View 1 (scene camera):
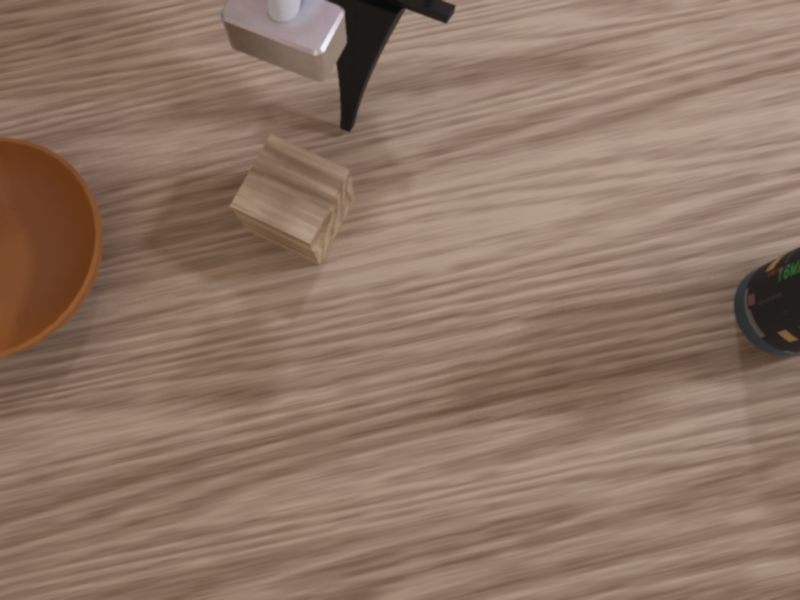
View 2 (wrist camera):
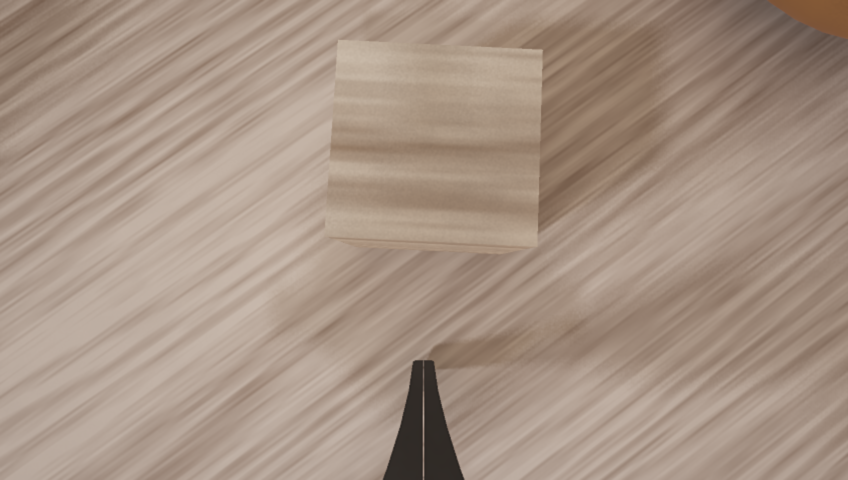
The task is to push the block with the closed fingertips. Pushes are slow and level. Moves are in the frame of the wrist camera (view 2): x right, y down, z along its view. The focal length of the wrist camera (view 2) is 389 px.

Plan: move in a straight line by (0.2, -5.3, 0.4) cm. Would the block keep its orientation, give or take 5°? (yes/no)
yes

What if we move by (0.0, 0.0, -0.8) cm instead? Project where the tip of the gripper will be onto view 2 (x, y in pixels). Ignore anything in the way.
(423, 374)

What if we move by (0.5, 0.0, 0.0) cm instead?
(435, 366)
